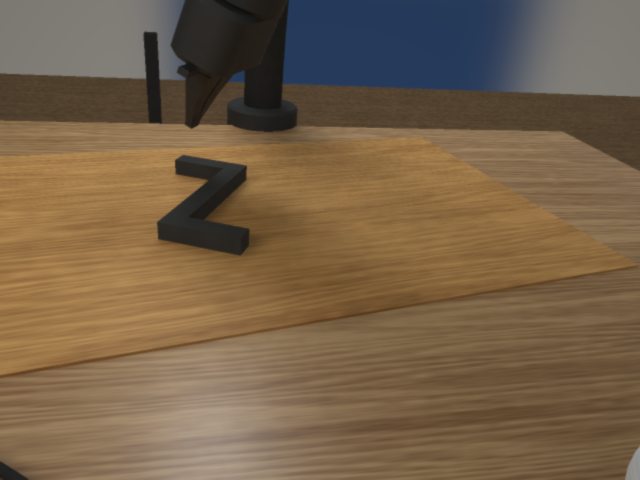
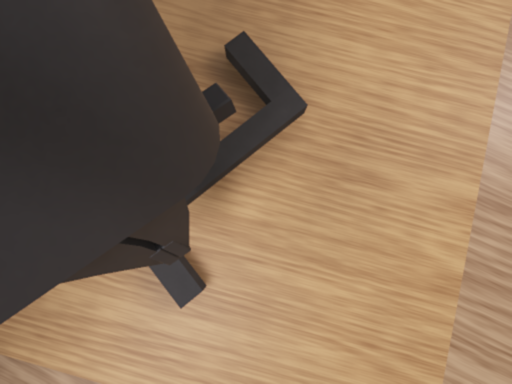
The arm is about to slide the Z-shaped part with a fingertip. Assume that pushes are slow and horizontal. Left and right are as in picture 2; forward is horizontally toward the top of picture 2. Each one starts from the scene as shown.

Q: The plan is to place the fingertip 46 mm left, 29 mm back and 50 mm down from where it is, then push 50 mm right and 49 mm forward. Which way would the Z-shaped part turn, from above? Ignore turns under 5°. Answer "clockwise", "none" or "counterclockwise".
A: counterclockwise

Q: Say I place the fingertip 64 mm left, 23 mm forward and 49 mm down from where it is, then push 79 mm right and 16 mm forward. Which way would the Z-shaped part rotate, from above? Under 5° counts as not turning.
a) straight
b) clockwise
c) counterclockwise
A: c

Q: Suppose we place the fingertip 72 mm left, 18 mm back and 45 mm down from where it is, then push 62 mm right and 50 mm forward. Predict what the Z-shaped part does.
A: It slides along with almost no turn.

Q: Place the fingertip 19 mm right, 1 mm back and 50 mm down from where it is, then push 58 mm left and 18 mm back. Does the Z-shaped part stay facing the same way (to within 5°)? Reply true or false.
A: false

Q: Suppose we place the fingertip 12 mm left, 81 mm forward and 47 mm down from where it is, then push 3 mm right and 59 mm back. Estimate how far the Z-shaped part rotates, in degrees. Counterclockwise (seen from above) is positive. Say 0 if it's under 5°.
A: 11

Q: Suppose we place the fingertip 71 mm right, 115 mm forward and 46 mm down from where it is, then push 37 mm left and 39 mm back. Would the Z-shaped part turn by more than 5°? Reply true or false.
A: false

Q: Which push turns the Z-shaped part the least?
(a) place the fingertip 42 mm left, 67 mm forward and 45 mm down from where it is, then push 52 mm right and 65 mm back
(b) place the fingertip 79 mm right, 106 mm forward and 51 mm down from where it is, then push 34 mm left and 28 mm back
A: (b)

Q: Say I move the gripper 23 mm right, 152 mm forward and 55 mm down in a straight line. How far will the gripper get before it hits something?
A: About 124 mm

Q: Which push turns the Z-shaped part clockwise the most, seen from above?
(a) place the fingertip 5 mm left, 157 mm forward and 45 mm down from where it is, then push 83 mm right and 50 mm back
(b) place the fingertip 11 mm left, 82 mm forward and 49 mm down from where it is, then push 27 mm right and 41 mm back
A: (a)

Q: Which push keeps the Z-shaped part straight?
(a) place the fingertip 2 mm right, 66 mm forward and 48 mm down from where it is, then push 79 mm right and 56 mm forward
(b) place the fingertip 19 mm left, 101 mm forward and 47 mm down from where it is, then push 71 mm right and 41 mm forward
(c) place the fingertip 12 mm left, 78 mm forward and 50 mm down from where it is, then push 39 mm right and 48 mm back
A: (c)
